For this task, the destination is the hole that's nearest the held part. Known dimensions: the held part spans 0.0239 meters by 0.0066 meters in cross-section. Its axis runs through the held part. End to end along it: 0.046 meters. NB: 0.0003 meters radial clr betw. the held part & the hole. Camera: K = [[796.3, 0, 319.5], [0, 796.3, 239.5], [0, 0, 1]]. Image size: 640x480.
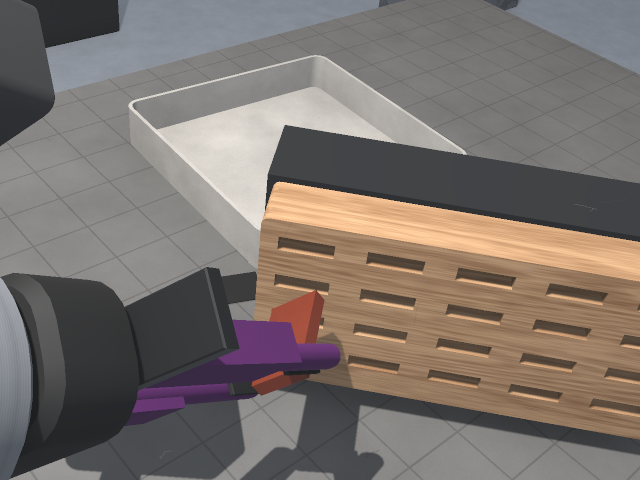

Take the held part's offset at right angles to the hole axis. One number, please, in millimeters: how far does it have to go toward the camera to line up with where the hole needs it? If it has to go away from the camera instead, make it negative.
+4.5 mm
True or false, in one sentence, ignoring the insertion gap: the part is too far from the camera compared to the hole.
True, it is too far from the camera.
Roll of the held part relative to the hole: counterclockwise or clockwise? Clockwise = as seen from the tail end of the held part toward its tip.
Counterclockwise
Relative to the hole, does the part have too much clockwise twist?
No.
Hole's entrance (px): (301, 284)
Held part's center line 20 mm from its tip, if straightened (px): (290, 336)
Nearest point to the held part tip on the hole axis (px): (298, 296)
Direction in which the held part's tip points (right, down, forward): [0.14, -0.61, 0.78]
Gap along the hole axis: 7.9 mm
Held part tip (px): (298, 304)
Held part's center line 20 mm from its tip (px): (290, 336)
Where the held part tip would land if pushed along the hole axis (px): (301, 292)
